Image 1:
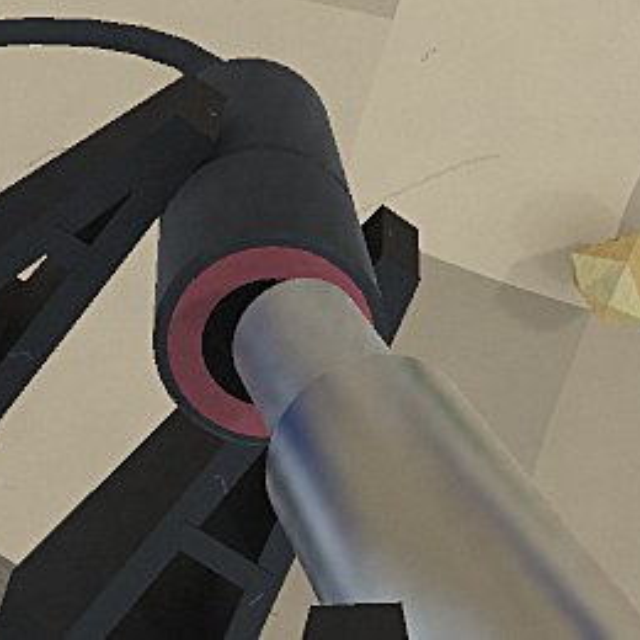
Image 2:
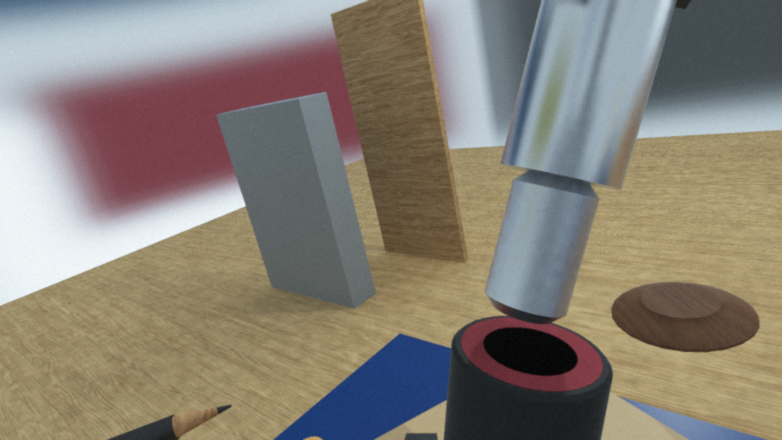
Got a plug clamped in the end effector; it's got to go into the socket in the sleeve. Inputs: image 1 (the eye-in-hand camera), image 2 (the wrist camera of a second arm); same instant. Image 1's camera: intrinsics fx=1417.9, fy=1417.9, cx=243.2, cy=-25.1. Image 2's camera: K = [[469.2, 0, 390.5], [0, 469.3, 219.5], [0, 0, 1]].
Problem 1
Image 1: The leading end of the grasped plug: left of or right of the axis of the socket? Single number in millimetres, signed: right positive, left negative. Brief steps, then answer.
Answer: Tip at [292, 331], socket at [271, 343]
Gap along the axis ≈ 2.7 mm
Pushed straight in, it lands at [289, 311]
Its miss has a component of 21.9 px right
Scale that way ≈ 15.82 px/mm
Offset = 21.9 / 15.82 = 1.4 mm
Final answer: 1.4
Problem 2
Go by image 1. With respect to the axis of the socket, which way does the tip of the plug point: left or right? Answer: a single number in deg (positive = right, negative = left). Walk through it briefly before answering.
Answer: Tip at [292, 331]
20 mm back along its center line: [413, 522]
If it were straight, that would be at [321, 529]
The difference has a component of 92.6 px right
At about 20.96 px/mm, that's 92.6 / 20.96 = 4.4 mm
Its rear end leans asin(4.4 / 20) = 13° that way, so its tip points left
Final answer: -13
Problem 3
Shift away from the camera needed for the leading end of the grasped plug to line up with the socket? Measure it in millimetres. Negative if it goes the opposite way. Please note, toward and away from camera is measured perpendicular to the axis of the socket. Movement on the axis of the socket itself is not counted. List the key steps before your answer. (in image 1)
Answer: Image 1: tip at [292, 331], socket at [271, 343]
Image 2: tip at [521, 312], socket at [529, 349]
Let g be the gap along the axis, d the offset away from image 1's camera, and s the offset to the right in image 1
s ≈ 1.4 mm
In image 1 it looks -0.5 mm out along the axis: 0.47 g + 0.89 d - 0.01 s = -0.5
In image 2 it looks 3.4 mm out along the axis: 0.88 g - 0.21 d + 0.43 s = 3.4
Solving: g = 2.7 mm, d = -2.0 mm
Final answer: 2.0
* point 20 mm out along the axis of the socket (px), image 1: [293, 535]
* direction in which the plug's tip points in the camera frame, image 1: [-0.26, -0.22, 0.94]
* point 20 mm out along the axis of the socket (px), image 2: [556, 143]
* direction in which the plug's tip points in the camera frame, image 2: [-0.22, 0.97, 0.13]
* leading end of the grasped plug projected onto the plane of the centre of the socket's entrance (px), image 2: [518, 336]
